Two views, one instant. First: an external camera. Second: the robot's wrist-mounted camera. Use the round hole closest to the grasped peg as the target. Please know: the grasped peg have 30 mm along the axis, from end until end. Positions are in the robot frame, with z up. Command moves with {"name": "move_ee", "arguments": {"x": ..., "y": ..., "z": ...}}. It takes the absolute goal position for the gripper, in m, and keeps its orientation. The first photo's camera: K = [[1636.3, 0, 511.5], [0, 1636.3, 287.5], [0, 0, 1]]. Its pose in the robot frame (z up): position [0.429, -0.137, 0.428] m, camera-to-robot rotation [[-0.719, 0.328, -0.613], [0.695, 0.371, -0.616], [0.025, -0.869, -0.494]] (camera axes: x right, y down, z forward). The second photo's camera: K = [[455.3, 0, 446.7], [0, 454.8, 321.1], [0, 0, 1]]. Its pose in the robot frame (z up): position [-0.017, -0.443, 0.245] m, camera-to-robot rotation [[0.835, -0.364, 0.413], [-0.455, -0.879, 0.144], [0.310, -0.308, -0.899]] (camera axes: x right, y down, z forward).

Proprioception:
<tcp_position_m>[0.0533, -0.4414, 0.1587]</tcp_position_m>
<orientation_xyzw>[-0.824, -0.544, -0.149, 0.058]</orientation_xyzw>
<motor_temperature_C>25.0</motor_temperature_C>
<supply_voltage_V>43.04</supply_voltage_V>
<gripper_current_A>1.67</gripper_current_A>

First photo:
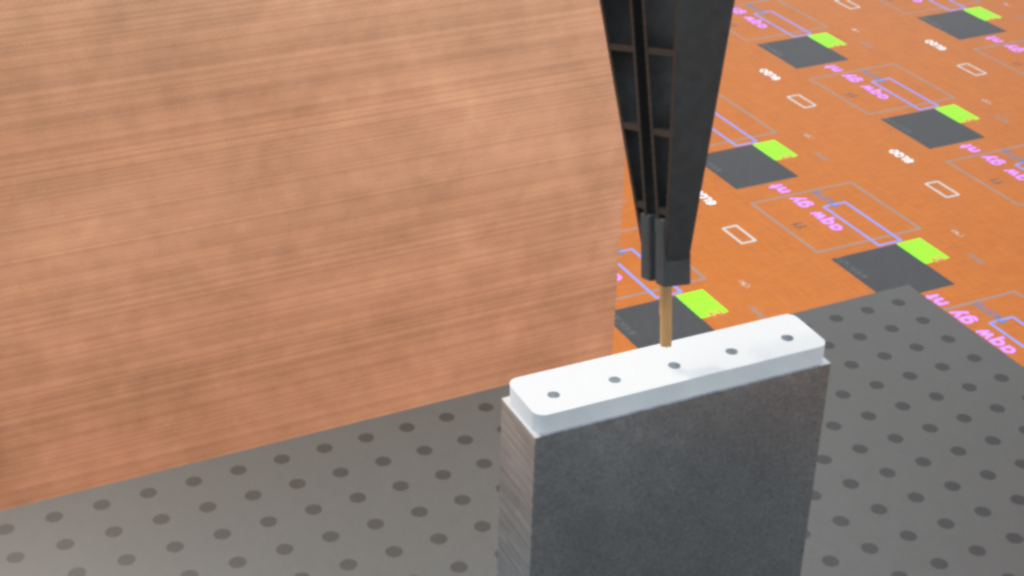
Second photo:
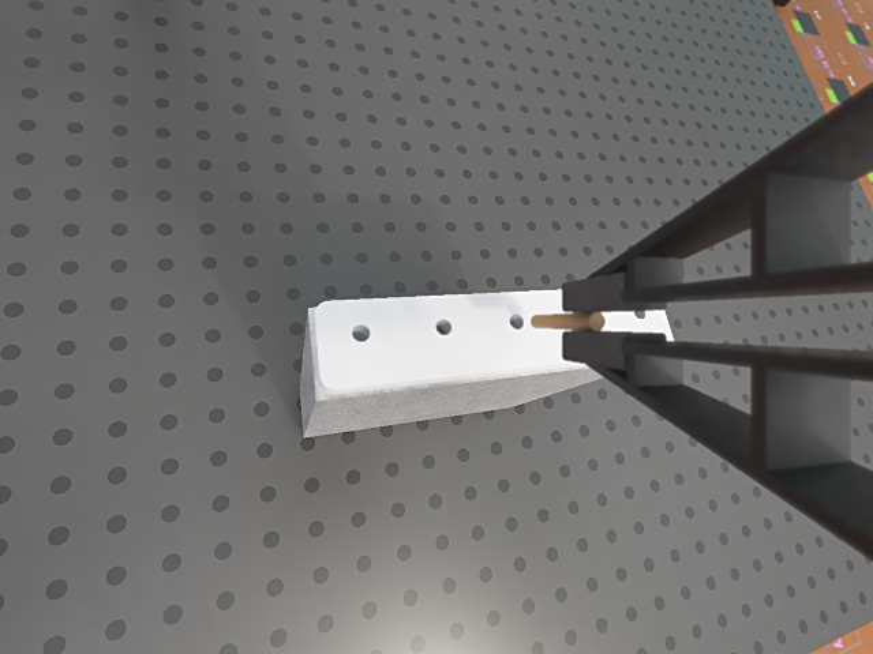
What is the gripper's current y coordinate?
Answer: -0.4414 m

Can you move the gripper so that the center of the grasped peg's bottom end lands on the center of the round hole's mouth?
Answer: {"name": "move_ee", "arguments": {"x": 0.0517, "y": -0.4384, "z": 0.1518}}
